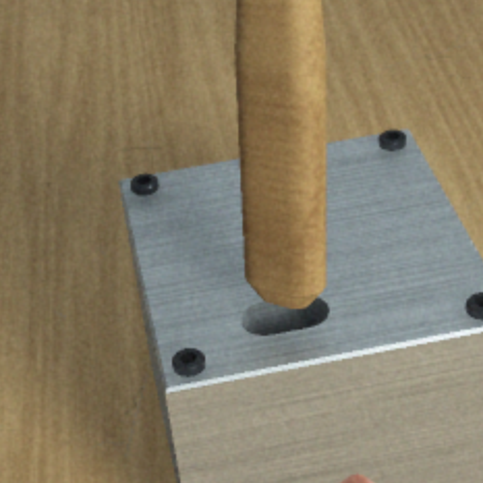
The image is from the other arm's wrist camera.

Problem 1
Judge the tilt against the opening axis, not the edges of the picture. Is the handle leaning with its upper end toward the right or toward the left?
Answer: Its upper end is leaning toward the right.
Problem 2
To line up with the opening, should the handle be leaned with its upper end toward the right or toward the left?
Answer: Its upper end should be leaned toward the left.
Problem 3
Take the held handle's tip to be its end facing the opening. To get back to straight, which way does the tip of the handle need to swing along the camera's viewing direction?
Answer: Away from the camera
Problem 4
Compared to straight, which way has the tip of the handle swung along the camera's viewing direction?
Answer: Toward the camera
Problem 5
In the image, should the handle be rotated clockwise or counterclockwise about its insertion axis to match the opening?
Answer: counterclockwise
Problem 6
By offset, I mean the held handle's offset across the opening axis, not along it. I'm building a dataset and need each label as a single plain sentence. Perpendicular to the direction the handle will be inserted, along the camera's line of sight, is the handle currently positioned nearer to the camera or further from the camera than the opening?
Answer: It is positioned nearer to the camera.
